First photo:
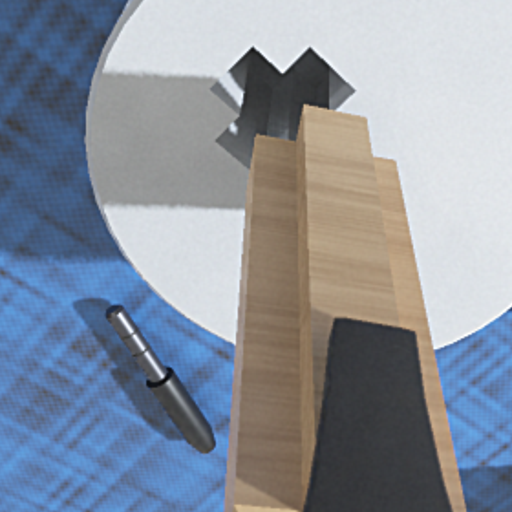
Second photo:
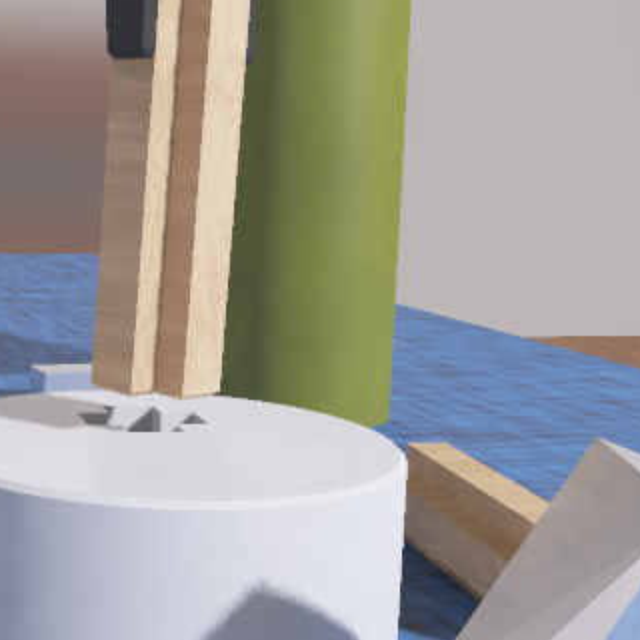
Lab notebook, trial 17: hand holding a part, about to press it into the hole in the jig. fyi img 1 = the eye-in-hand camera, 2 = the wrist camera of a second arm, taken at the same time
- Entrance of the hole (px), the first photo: (284, 116)
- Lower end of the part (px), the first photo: (320, 172)
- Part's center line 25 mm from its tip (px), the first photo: (324, 233)
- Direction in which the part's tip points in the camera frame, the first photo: [-0.10, -0.61, 0.79]
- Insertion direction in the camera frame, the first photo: [-0.06, -0.61, 0.79]
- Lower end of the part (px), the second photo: (153, 386)
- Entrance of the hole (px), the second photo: (141, 418)
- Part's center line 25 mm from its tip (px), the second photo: (161, 283)
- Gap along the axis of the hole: 10.2 mm
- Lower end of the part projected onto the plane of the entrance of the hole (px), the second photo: (152, 428)
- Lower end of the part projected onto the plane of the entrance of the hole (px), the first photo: (321, 150)

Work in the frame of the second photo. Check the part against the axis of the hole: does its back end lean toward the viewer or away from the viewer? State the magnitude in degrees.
1° toward

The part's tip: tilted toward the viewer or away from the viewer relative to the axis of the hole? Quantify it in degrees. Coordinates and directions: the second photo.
1° away

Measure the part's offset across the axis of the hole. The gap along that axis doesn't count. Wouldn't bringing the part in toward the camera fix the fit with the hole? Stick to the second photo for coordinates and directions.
No

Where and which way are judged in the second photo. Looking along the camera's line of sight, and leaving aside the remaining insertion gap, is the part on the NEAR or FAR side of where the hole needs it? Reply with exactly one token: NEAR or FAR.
NEAR

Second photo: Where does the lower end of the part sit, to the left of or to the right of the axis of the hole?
Right

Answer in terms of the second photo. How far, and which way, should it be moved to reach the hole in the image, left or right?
2.6 mm left

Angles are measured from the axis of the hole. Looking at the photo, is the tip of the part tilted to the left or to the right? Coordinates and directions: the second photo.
To the left.

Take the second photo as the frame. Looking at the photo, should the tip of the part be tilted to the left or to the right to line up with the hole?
To the right.

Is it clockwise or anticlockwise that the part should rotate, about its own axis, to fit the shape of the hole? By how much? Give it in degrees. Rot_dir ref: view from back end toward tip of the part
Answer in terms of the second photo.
33° clockwise
